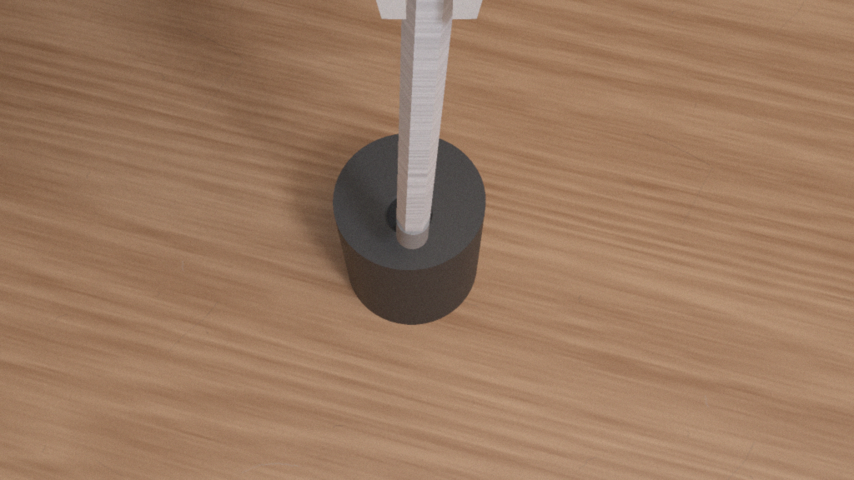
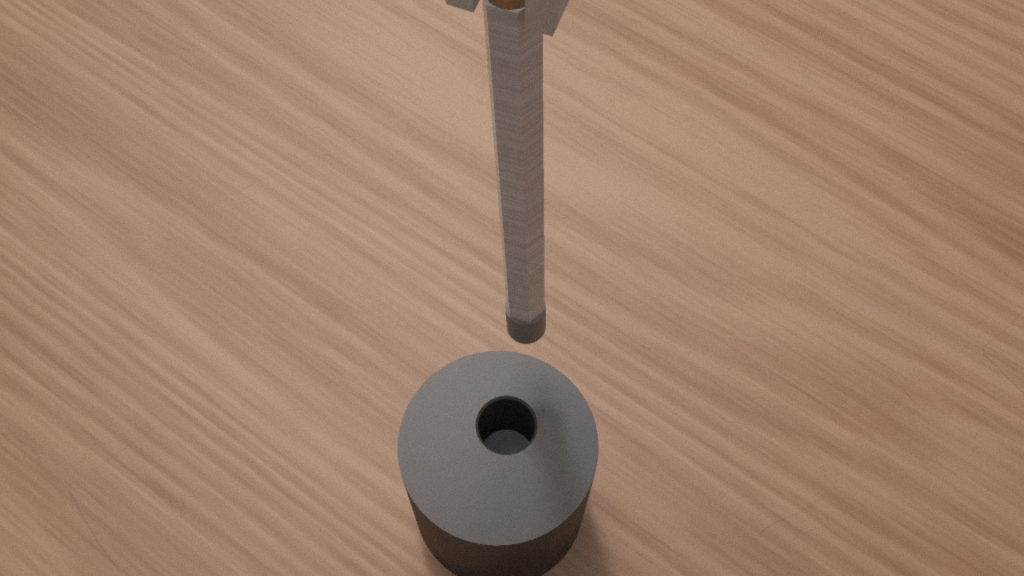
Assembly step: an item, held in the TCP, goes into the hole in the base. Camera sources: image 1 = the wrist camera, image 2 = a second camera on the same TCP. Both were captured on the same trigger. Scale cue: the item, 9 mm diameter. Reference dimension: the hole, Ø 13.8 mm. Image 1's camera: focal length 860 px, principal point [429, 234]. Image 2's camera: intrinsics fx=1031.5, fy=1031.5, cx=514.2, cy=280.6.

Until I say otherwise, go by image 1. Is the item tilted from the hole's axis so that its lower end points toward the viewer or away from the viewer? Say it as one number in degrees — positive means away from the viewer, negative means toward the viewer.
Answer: 1
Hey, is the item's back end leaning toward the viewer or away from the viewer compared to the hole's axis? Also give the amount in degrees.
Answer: Toward, 1 degree
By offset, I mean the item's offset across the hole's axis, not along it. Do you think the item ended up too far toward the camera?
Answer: Yes
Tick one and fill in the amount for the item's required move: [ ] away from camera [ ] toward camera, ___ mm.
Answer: Away from camera, 16.9 mm
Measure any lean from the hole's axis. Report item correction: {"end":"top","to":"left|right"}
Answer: {"end":"top","to":"left"}
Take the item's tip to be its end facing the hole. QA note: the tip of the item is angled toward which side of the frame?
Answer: Left
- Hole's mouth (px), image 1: [408, 213]
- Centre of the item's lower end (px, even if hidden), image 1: [412, 235]
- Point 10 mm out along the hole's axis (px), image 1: [408, 199]
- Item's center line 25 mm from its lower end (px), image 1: [414, 197]
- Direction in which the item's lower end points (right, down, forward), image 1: [-0.05, 0.39, 0.92]
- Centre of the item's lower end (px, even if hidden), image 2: [526, 328]
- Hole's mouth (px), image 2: [506, 424]
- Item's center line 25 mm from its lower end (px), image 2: [524, 276]
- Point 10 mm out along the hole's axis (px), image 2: [506, 411]
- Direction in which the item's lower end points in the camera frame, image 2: [0.03, 0.47, 0.88]
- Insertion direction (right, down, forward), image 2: [-0.01, 0.45, 0.90]
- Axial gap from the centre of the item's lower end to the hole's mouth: 21.1 mm
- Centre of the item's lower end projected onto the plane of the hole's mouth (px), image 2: [524, 362]
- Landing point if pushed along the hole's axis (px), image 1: [413, 263]
